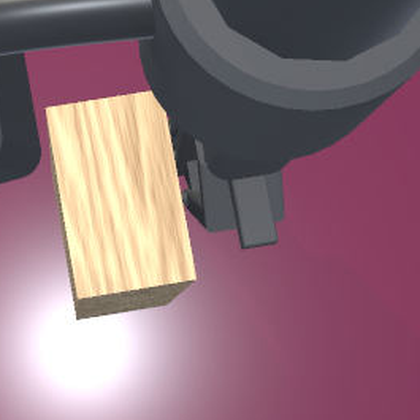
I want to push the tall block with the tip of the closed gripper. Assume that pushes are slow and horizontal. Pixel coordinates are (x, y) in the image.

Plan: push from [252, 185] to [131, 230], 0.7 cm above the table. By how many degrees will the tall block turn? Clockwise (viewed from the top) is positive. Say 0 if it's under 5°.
0
